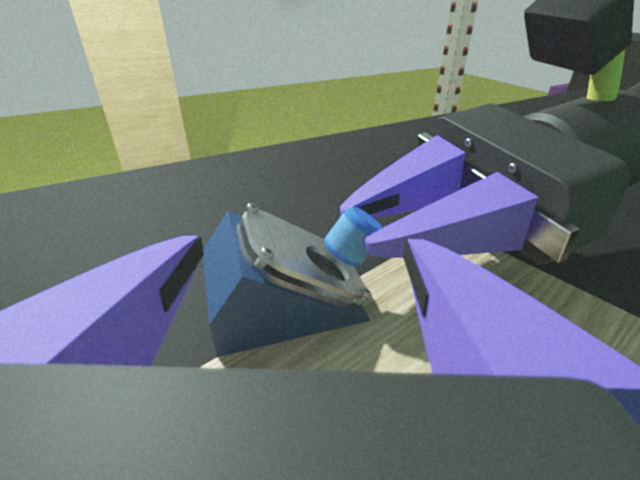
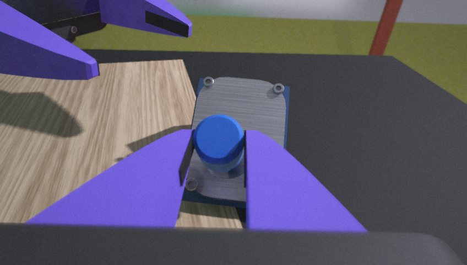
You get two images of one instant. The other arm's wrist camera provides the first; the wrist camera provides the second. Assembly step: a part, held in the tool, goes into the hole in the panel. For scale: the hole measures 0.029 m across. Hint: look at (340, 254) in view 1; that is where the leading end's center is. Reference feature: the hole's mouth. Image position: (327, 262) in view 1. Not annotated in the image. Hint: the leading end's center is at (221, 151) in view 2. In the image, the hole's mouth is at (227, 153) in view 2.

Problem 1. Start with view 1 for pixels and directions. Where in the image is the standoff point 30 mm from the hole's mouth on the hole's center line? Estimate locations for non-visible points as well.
(359, 220)
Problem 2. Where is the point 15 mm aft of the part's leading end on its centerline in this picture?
(357, 232)
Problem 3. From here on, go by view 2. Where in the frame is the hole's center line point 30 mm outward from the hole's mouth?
(224, 137)
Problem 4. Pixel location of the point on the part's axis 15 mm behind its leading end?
(219, 143)
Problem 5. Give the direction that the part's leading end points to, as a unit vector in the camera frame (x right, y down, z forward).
[0.02, 0.32, 0.95]
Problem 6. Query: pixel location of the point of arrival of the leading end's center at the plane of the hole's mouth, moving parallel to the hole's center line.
(222, 155)
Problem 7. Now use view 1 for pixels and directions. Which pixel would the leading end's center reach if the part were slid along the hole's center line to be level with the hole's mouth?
(330, 266)
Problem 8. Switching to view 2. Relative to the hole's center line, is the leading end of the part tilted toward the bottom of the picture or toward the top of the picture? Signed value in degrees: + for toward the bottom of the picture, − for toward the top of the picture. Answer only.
0
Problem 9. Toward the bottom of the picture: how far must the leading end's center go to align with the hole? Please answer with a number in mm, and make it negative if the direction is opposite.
-0.9
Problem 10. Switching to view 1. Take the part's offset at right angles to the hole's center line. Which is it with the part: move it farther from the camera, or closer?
Move it farther from the camera, 1.4 mm.
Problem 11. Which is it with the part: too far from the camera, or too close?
Too close to the camera, 1.4 mm.
